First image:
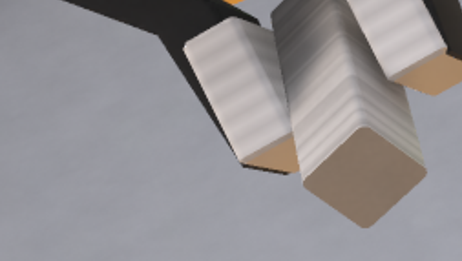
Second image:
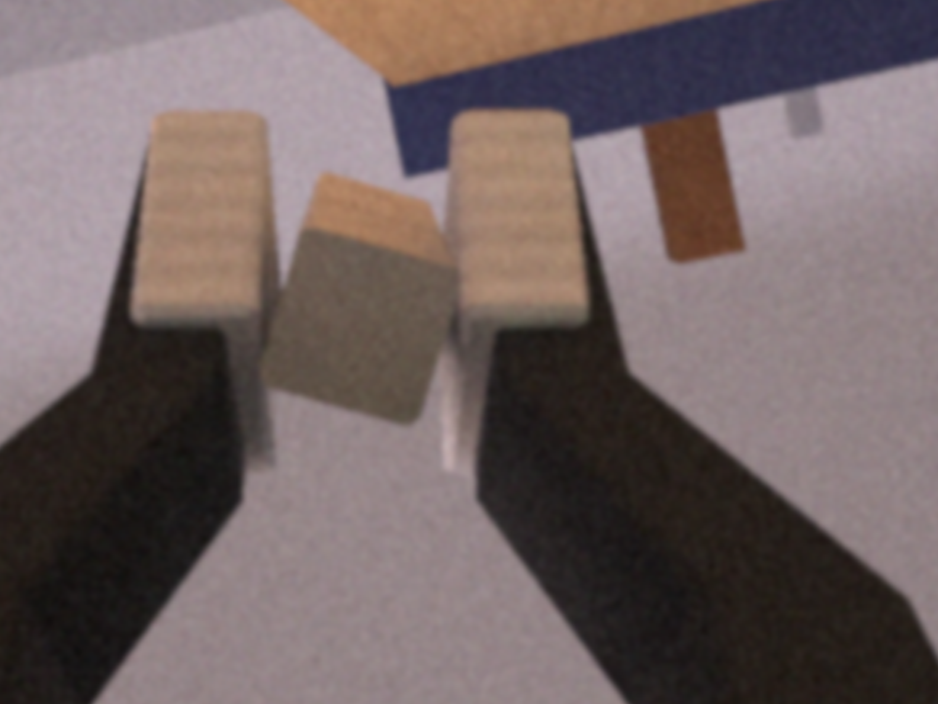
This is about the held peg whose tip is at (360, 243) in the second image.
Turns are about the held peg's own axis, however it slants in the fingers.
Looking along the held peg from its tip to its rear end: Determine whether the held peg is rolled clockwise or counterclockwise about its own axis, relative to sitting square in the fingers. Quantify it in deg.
Counterclockwise, 16.4°

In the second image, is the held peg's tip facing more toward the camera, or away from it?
Away

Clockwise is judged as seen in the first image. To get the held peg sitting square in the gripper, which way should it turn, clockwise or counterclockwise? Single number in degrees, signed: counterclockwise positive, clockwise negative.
-16.4

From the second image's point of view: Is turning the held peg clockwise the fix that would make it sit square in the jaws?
No

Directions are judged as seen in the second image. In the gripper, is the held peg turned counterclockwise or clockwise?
Clockwise
